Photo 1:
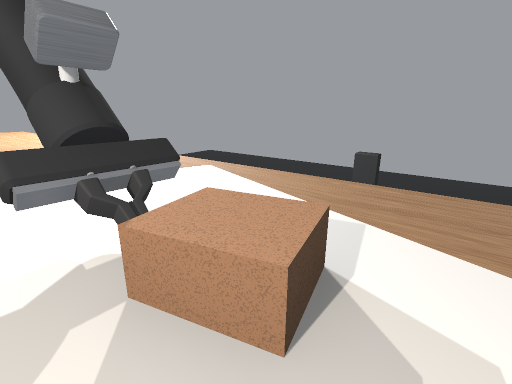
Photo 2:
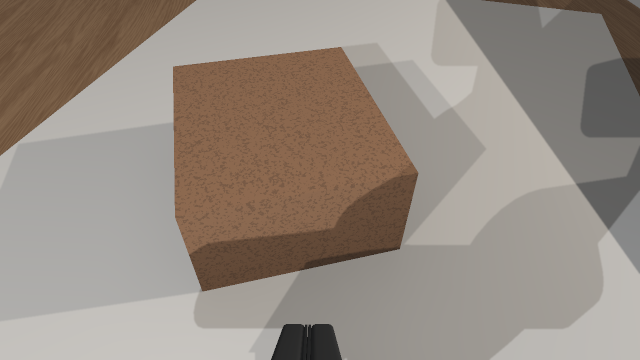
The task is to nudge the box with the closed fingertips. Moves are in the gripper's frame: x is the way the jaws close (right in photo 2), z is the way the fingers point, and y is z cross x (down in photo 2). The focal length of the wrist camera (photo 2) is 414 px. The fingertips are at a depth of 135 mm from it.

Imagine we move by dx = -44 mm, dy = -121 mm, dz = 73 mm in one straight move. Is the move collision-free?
No

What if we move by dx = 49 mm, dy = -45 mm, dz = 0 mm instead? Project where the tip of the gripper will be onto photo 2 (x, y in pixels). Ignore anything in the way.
[463, 217]

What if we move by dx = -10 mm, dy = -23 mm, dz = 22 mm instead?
[282, 264]

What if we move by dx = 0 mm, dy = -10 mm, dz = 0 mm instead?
[308, 324]
